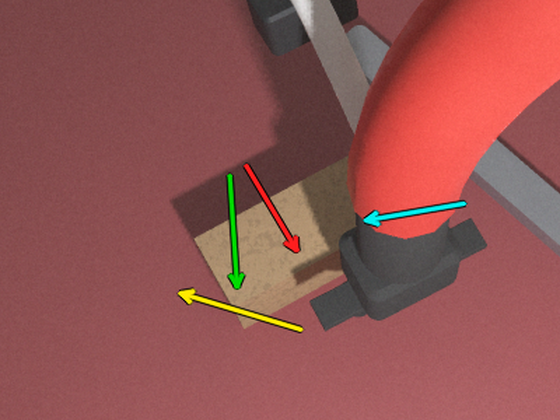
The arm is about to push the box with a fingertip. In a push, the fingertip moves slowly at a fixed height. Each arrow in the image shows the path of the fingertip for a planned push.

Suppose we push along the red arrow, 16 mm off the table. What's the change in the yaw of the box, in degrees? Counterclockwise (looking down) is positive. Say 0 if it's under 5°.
0
